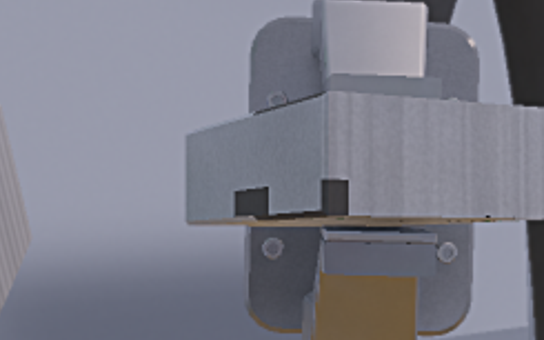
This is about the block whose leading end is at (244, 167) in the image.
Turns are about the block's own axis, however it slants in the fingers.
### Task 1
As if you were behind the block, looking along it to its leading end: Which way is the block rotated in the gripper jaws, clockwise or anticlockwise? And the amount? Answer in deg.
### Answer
Clockwise, 4 degrees
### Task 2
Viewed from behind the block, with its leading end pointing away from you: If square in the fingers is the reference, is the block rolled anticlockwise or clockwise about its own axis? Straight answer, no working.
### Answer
Clockwise
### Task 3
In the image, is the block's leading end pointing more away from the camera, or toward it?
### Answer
Toward
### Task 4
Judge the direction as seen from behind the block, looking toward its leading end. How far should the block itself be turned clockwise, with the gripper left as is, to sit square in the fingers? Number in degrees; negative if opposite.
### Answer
-4
